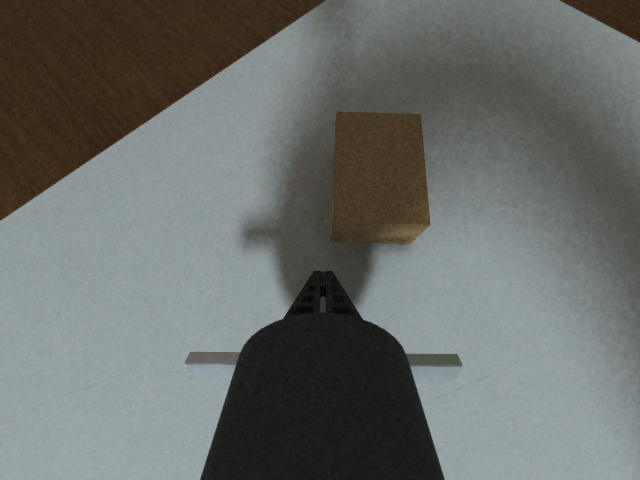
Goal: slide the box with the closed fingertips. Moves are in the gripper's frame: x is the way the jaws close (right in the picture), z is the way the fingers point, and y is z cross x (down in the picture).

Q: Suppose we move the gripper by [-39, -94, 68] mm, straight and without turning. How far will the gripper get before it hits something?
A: All the way
